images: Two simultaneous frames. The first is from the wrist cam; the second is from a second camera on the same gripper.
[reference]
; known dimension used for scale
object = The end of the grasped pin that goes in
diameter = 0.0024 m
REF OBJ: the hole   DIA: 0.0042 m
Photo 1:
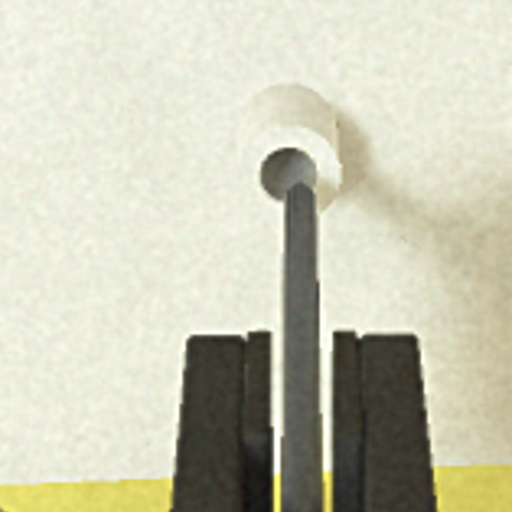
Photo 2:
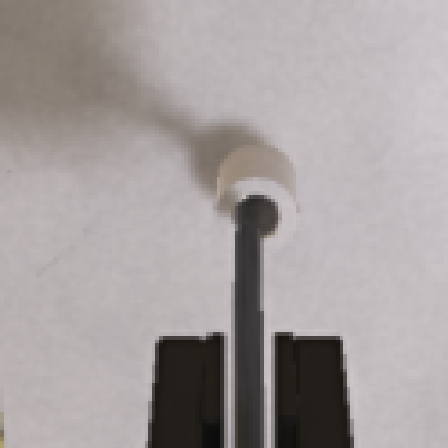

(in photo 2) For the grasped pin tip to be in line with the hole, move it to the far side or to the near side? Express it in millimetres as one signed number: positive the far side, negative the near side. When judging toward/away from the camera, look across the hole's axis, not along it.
0.0
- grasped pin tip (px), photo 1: [299, 184]
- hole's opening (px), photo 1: [288, 176]
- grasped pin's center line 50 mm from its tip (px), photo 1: [302, 474]
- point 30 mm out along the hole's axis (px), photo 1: [293, 328]
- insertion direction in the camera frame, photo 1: [0.02, -0.46, 0.89]
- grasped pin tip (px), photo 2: [247, 223]
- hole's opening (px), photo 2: [256, 217]
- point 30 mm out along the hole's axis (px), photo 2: [254, 340]
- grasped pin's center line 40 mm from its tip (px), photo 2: [248, 399]
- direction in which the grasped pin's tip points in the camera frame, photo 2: [0.03, -0.46, 0.89]
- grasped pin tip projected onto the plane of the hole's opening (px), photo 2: [247, 217]
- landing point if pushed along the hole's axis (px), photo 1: [299, 176]
